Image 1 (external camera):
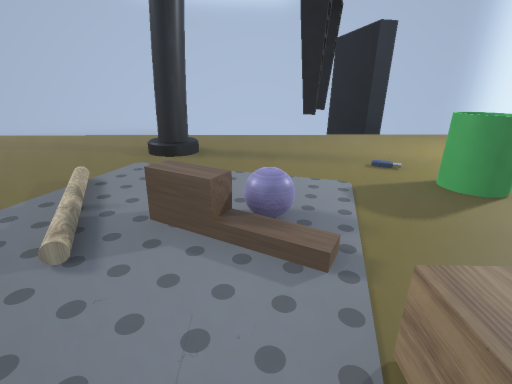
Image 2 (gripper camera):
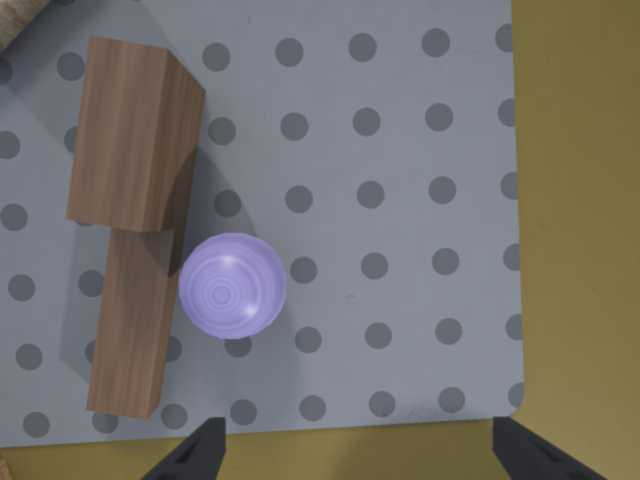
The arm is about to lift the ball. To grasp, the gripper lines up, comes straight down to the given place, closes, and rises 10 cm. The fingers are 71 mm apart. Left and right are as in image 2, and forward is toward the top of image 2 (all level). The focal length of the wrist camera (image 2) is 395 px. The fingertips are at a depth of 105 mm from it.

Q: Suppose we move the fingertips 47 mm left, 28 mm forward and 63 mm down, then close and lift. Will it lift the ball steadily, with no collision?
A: Yes
